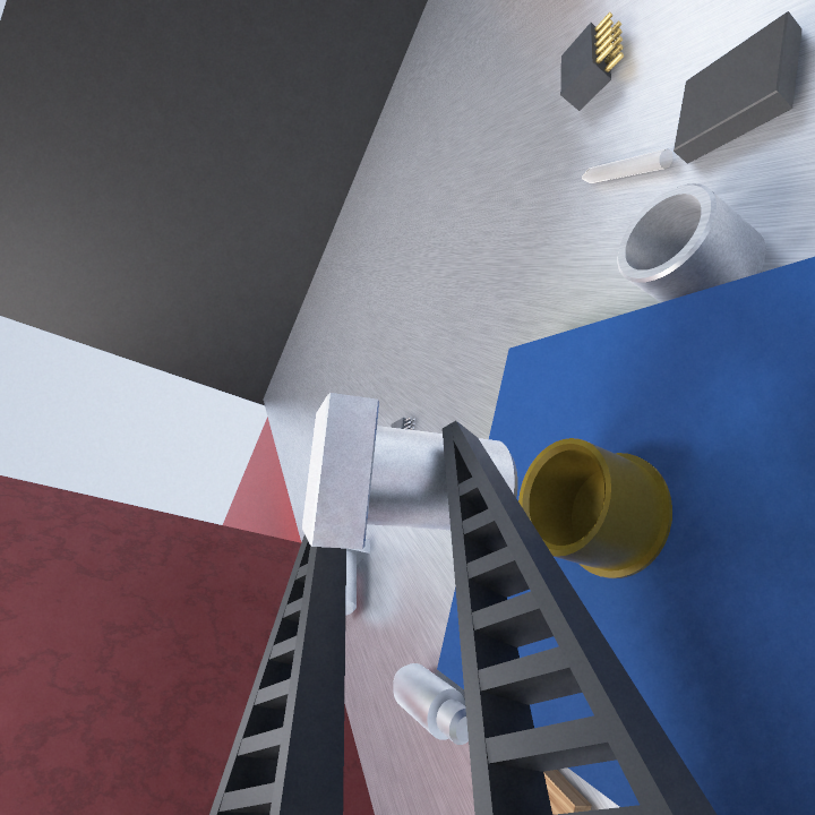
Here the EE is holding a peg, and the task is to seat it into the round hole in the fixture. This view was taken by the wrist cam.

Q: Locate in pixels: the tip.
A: [499, 486]
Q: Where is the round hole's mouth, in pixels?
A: [560, 495]
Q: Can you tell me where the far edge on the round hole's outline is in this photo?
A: [528, 484]
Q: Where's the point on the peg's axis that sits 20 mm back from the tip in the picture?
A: [428, 479]
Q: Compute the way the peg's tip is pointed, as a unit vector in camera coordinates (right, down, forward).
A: [0.96, 0.13, 0.24]
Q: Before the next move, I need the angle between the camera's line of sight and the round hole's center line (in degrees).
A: 45.4
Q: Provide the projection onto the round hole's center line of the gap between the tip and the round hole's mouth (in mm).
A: 25.1
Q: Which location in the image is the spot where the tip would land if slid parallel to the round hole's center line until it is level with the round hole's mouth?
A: [565, 509]
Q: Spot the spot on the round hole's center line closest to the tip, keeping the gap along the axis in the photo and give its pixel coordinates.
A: [495, 472]
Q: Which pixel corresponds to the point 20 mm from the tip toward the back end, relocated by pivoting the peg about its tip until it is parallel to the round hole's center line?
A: [438, 466]
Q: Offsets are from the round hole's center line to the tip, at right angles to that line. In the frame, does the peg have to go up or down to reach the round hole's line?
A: It has to go up in the frame.
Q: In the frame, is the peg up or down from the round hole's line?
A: It's down from the line in the frame.
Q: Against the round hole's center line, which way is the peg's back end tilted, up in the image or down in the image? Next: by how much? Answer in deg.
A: 12.2° down
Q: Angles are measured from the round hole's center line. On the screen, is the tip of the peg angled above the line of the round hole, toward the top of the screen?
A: Yes
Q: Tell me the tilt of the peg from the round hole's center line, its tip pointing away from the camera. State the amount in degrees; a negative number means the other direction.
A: -11.3
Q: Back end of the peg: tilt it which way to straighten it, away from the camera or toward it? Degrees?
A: Toward the camera, 11.3°
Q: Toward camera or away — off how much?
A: 3.8 mm toward the camera.
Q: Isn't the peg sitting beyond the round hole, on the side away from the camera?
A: No
